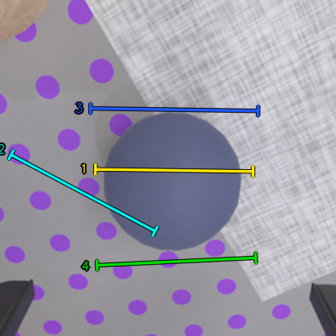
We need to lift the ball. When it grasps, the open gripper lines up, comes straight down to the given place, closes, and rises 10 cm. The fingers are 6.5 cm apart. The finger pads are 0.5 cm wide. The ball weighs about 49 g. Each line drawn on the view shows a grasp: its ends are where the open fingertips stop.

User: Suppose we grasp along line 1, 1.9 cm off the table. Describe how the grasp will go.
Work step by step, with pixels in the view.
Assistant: Open fingertips: [95, 169] and [253, 171]
Way in: clear.
The fingers overlap it by 3.5 cm from their tips.
Width at the pads: 5.3 cm
Once gripped, the pads press on it head-on.
Weight: about 49 g
Center of mass: [172, 180], 0.2 cm horizontally from the middle of where it's gripped
The pads can hold that.
Answer: It's held firmly, and lifts cleanly.
